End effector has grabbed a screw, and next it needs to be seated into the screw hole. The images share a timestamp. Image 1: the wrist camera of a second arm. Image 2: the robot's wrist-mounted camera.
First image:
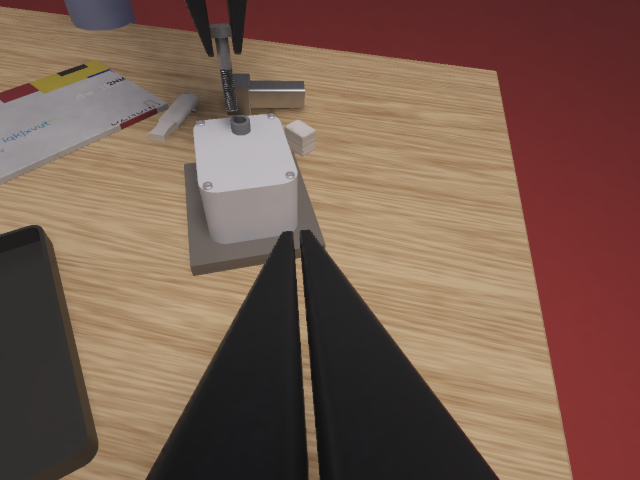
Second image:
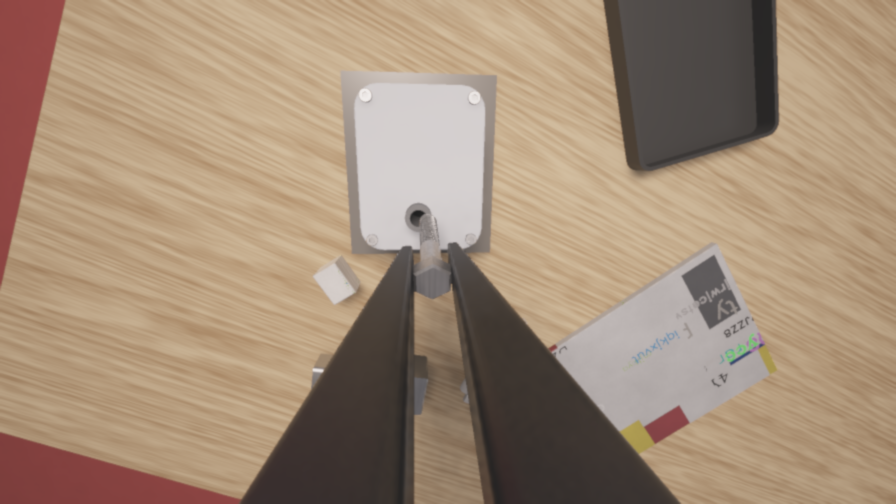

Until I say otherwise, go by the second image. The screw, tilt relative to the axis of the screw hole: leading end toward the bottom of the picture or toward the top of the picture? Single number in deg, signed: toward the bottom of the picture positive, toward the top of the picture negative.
-14.6
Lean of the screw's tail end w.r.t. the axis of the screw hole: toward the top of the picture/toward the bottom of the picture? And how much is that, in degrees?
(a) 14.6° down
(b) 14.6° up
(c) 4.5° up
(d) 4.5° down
a
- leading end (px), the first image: [232, 109]
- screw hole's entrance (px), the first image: [240, 120]
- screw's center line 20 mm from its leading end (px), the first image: [227, 77]
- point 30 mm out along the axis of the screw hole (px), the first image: [235, 76]
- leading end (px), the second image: [428, 221]
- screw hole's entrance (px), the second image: [418, 218]
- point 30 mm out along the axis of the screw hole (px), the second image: [418, 231]
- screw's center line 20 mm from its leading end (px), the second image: [429, 242]
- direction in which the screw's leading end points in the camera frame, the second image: [-0.08, -0.49, 0.87]
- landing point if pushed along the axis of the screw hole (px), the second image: [427, 218]
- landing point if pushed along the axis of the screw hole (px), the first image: [233, 120]
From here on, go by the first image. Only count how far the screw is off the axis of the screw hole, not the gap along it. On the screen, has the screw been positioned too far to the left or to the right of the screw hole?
It has been positioned too far to the left.
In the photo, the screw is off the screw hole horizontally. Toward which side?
The left side
